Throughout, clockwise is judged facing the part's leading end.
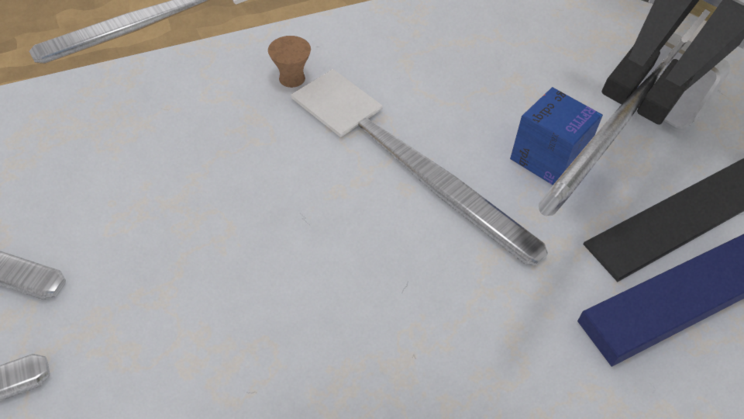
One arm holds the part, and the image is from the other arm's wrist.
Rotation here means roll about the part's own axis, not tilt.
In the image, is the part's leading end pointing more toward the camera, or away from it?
toward
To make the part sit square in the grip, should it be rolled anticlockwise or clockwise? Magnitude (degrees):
anticlockwise, 8°
